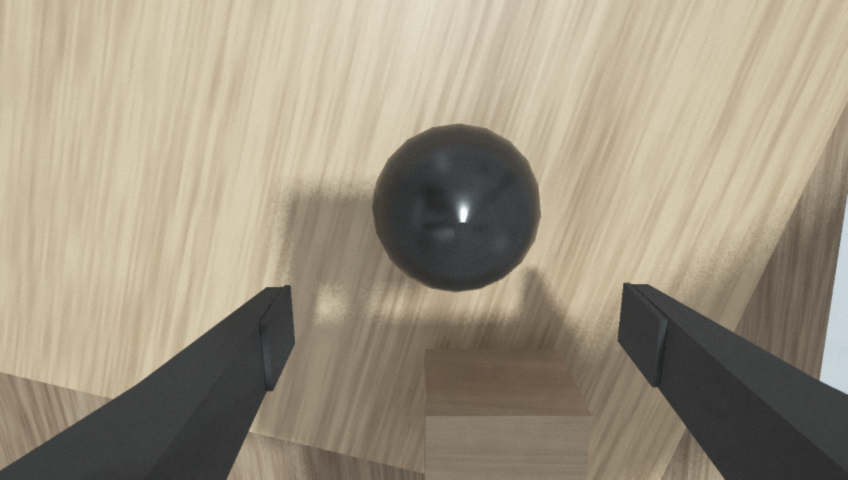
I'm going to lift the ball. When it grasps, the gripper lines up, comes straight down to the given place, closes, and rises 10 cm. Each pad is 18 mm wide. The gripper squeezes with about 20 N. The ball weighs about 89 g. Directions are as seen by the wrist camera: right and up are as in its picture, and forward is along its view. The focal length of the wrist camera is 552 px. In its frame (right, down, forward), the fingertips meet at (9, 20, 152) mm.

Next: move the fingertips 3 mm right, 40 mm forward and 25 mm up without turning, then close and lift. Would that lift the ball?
No.

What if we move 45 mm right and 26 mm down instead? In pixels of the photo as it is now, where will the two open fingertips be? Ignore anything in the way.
(456, 410) and (781, 407)

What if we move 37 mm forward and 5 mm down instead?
(318, 314) and (581, 312)
